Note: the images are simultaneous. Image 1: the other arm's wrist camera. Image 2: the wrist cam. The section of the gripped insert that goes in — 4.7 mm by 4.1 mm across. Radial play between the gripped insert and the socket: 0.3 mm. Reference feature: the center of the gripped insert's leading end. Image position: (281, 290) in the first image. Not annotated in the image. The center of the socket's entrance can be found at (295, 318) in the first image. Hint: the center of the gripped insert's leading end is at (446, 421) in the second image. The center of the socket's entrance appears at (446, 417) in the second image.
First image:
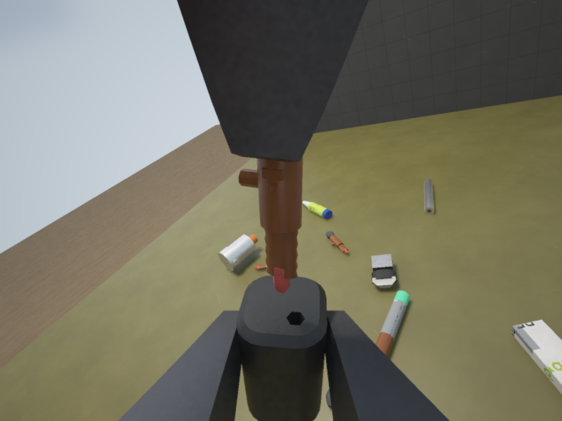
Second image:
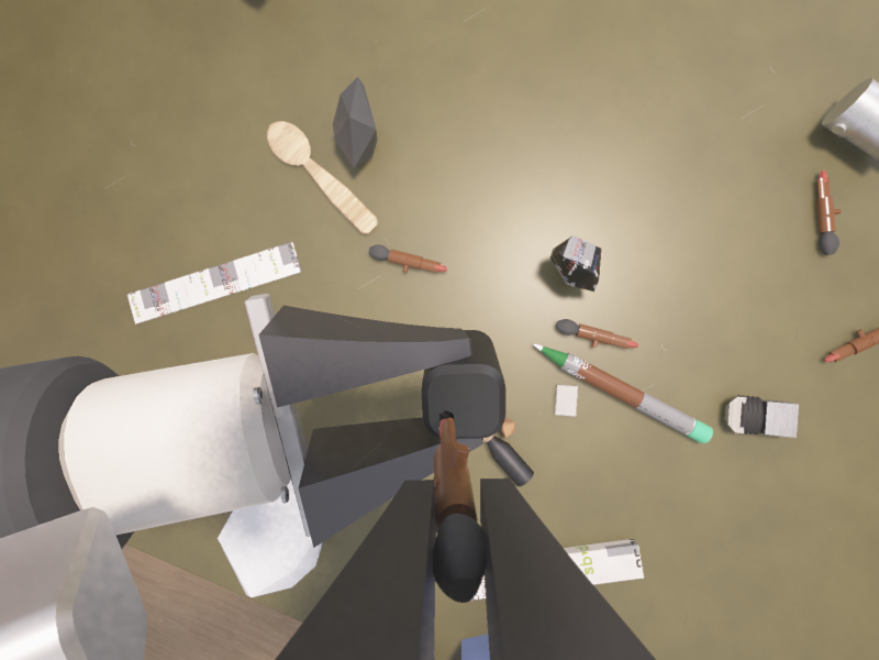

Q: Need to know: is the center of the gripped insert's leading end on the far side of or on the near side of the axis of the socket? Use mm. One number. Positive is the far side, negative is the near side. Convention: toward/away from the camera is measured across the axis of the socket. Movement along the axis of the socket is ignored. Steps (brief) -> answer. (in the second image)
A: The second image: leading end at (446, 421), socket at (446, 417)
The first image: leading end at (281, 290), socket at (295, 318)
Let g be the gap along the axis, d the offset away from the second image's camera, and s the offset to the right in the second image
s ≈ 0.0 mm
In the second image it looks 1.2 mm out along the axis: 0.44 g + 0.9 d = 1.2
In the first image it looks 6.9 mm out along the axis: 0.65 g - 0.08 d + 0.76 s = 6.9
Solving: g = 10.2 mm, d = -3.6 mm
Answer: -3.6
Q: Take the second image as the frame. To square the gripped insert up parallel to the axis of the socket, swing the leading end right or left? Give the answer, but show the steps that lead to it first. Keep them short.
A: Leading end at (446, 421)
50 mm back along its center line: (458, 539)
If it were straight, that would be at (444, 539)
The difference has a component of 13.5 px right
At about 5.11 px/mm, that's 13.5 / 5.11 = 2.6 mm
Its tail end leans asin(2.6 / 50) = 3° that way, so its leading end points left
Answer: right
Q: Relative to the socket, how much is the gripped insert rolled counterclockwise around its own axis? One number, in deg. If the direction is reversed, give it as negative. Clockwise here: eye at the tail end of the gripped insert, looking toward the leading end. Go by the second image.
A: -14
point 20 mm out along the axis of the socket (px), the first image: (295, 263)
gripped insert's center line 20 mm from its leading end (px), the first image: (280, 225)
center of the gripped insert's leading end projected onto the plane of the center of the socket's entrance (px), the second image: (446, 407)
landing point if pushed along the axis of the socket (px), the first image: (282, 316)
